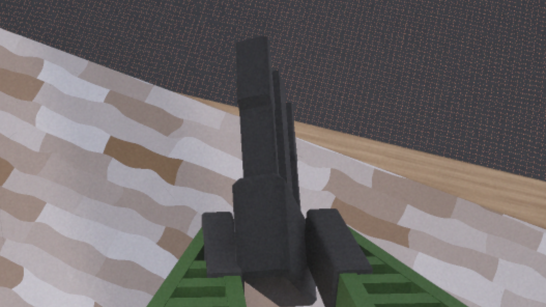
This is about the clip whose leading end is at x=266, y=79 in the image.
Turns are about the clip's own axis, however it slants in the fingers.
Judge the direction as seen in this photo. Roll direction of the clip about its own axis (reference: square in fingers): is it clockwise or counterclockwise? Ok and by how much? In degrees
Counterclockwise, 18°

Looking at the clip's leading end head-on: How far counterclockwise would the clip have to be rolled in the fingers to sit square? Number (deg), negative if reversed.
18

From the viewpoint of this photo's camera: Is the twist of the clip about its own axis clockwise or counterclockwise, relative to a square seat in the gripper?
Counterclockwise

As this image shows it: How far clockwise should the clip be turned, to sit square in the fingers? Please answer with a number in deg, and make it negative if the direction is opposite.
18
